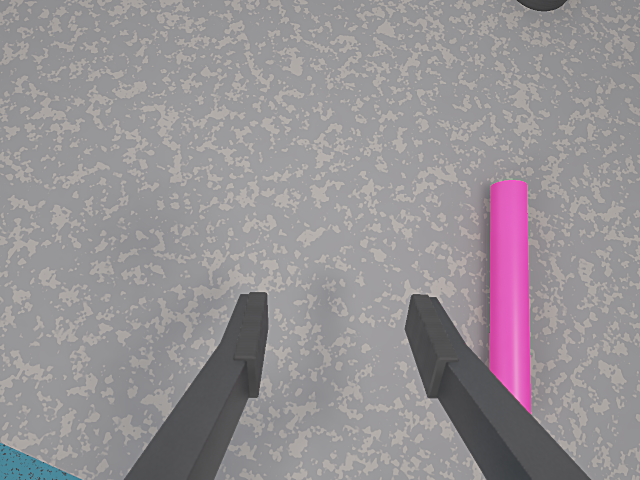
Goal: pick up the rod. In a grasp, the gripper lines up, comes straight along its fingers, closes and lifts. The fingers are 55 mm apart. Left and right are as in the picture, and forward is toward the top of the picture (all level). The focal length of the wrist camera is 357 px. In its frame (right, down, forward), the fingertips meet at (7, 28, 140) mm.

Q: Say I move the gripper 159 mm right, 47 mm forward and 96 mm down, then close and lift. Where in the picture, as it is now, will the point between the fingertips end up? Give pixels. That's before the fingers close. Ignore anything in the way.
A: (550, 244)

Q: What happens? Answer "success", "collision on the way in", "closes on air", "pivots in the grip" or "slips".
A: collision on the way in

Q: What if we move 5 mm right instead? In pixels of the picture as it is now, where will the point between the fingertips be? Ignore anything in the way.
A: (352, 311)

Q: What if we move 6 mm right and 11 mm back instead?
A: (353, 339)

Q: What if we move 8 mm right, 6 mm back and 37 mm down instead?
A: (346, 324)

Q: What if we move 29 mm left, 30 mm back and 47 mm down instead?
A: (273, 372)

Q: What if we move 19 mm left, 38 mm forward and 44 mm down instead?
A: (295, 239)

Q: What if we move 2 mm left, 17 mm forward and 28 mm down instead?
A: (327, 275)

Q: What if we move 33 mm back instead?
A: (339, 400)
